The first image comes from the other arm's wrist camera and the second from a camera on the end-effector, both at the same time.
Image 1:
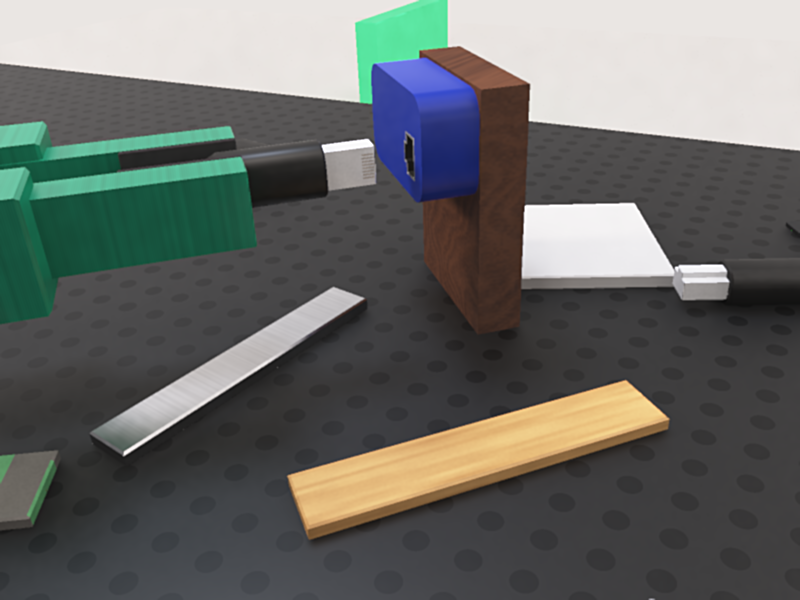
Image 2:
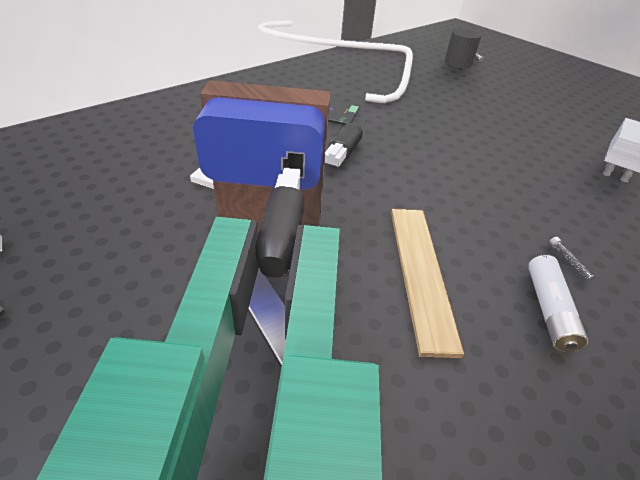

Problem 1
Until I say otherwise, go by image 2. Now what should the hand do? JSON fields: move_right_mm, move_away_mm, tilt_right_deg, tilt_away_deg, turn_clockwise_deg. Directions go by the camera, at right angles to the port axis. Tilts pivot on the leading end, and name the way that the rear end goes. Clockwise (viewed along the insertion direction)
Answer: {"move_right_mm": 0.0, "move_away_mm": 0.0, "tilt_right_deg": 0, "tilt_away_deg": 0, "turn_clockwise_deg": 0}
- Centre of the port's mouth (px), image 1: (410, 156)
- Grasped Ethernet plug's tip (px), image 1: (372, 161)
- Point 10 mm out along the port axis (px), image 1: (378, 160)
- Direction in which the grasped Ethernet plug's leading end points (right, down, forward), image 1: [0.96, -0.17, 0.23]
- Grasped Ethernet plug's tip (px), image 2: (292, 180)
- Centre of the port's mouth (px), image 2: (295, 165)
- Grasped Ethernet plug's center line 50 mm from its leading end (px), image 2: (272, 266)
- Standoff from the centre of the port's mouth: 11.7 mm
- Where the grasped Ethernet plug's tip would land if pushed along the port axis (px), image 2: (295, 165)
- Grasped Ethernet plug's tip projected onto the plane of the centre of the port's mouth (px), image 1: (410, 156)
